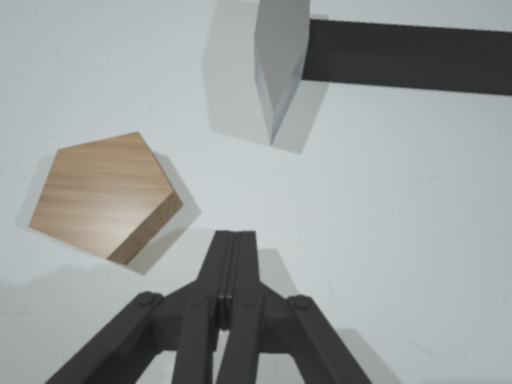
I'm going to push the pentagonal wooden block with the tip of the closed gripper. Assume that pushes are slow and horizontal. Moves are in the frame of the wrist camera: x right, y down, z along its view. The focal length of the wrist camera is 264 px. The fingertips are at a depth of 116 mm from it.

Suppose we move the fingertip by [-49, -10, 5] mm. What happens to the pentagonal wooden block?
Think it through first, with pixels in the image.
The push goes from [236, 245] to [129, 220].
In the image, it goes mostly left.
The center of mass is at [112, 195].
The push's line passes below the center of mass.
Pushing left, below the center of mass, turns it clockwise.
Answer: It slides, and turns clockwise by about 10° (seen from above).
